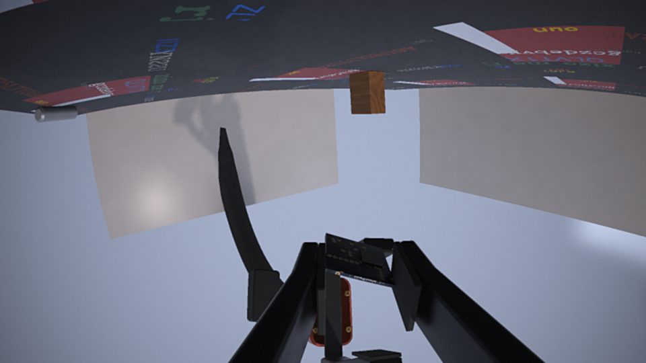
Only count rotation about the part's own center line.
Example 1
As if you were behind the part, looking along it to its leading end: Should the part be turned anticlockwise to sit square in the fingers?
yes

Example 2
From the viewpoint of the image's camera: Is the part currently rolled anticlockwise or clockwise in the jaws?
clockwise

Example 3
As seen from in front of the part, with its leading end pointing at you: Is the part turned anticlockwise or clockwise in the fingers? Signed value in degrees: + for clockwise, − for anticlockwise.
-17.7

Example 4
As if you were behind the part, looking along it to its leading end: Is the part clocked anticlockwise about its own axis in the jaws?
no
